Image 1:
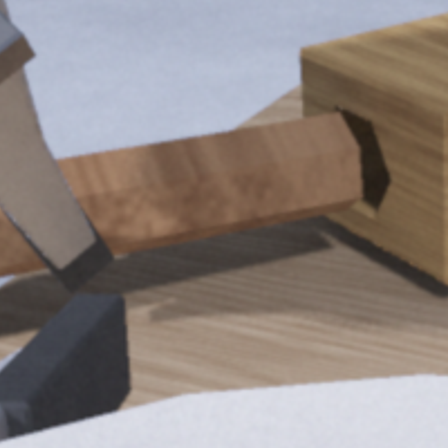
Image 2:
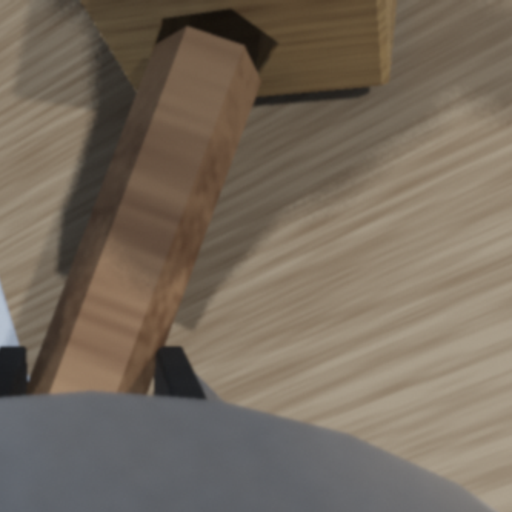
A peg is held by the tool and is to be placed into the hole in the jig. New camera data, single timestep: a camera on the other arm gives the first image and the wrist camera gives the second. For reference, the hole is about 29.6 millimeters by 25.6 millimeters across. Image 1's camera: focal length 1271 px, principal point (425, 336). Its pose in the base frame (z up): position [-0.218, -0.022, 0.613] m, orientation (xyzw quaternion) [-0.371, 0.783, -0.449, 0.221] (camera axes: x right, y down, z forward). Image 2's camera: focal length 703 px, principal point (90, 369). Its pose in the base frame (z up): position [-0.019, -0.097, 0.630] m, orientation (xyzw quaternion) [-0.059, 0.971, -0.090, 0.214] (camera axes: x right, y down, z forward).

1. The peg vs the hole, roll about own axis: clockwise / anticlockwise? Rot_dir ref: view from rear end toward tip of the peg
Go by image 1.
Clockwise
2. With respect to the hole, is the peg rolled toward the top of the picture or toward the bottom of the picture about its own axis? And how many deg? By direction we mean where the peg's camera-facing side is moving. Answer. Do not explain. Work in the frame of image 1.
24° down
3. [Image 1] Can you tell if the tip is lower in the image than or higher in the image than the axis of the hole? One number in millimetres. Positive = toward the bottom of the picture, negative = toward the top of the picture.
-1.0
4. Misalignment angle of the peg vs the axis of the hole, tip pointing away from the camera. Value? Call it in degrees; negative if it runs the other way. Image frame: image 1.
-11
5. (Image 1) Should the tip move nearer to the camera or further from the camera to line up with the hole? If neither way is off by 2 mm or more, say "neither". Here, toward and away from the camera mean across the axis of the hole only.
neither
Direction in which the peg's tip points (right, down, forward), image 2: [0.35, -0.94, 0.07]
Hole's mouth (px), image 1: (355, 162)
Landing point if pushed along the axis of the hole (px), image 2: (210, 48)
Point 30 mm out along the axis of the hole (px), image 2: (194, 173)
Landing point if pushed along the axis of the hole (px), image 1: (354, 158)
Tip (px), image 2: (207, 62)
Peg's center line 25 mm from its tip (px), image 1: (249, 178)
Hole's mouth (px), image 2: (211, 51)
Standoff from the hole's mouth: 3.7 mm
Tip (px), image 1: (343, 161)
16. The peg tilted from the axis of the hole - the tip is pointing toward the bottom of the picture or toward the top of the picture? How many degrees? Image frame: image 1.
6° down
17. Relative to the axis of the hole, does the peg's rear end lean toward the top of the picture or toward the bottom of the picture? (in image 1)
Up
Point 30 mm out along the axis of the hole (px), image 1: (255, 192)
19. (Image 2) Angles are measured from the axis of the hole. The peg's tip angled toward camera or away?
toward
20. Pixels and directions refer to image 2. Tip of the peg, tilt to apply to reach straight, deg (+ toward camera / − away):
-3°
